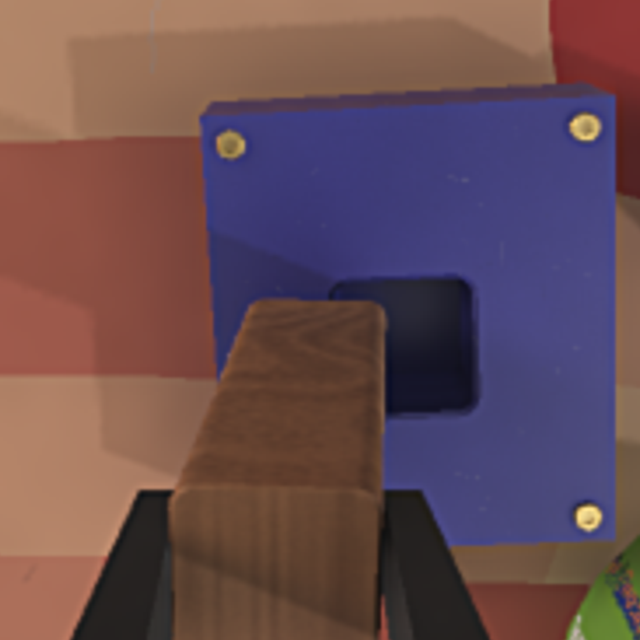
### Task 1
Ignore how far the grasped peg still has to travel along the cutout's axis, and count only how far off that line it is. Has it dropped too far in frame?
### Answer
Yes

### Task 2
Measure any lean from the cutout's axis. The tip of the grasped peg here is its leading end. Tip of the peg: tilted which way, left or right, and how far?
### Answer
3° to the right

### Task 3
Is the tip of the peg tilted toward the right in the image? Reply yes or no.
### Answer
yes

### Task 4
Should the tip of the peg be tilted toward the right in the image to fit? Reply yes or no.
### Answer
no

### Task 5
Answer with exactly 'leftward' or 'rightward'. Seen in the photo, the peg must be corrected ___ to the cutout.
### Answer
rightward

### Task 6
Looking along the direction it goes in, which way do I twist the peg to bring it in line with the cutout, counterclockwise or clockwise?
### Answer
Twist it 3° counterclockwise.

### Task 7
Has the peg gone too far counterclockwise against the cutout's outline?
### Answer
No

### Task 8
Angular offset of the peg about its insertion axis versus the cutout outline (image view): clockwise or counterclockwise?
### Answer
clockwise
